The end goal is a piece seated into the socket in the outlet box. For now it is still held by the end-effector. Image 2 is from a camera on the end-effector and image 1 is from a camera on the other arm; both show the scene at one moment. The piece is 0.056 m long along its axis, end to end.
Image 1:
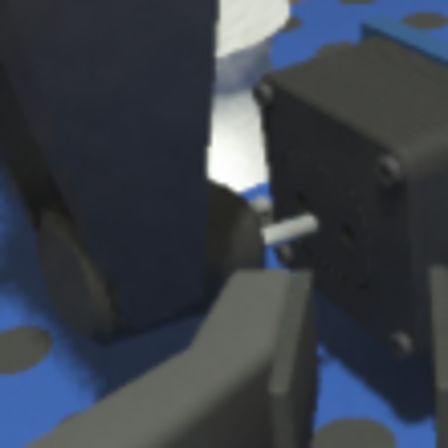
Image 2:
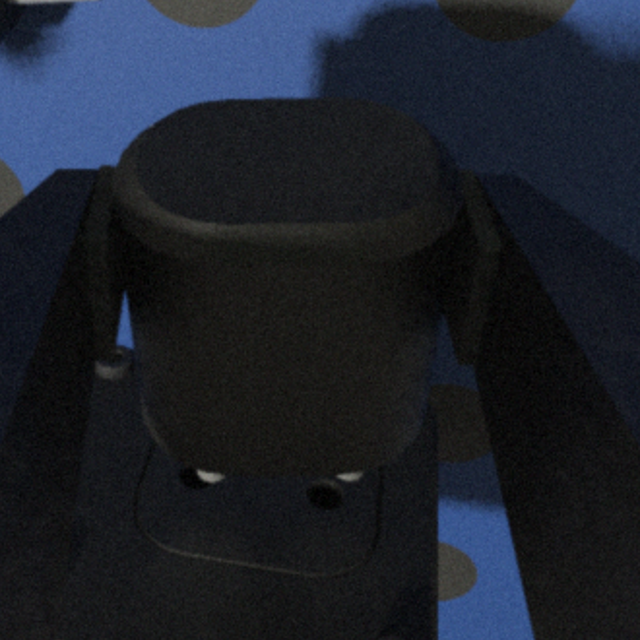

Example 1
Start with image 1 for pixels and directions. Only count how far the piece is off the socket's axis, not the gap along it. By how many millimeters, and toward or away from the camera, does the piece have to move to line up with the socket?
1 mm toward the camera.

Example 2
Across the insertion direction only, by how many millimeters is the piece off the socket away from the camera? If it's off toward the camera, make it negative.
+1 mm

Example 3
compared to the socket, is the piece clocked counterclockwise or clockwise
counterclockwise

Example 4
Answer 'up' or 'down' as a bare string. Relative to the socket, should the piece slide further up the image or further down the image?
down

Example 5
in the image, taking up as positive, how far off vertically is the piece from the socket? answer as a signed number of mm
+4 mm

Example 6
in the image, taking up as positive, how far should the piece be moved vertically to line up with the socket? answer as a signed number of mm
-4 mm

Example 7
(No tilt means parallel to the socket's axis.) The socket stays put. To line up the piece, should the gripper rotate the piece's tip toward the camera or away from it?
Rotate the tip 5.2° toward the camera.

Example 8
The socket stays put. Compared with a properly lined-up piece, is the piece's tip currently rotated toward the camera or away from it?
The tip is rotated 5.2° away from the camera.

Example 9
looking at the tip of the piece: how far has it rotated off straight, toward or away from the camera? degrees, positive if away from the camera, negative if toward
+5.2°

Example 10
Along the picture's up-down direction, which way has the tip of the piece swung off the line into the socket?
Downward

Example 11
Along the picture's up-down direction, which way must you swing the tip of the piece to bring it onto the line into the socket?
Upward
